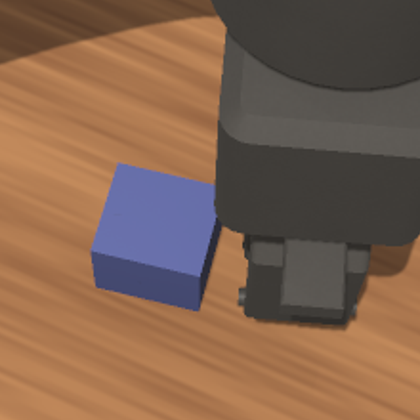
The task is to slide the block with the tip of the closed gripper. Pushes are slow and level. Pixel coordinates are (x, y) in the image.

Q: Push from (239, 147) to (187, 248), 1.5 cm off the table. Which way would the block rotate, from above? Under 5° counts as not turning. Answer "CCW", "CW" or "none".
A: CW

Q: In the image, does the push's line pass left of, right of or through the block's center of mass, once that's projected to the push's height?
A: Right of it

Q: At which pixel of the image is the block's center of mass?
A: (158, 238)

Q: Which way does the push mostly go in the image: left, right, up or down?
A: down
